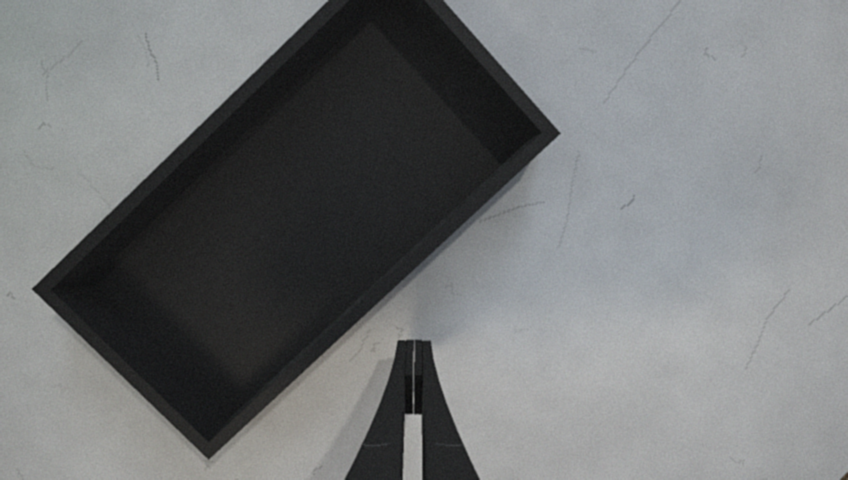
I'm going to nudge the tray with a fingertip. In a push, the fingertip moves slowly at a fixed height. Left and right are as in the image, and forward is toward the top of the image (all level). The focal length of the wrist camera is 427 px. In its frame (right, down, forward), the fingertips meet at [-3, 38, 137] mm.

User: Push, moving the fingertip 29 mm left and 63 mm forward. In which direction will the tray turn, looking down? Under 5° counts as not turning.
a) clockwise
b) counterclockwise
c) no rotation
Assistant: b

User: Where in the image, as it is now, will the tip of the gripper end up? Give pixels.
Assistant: [319, 160]
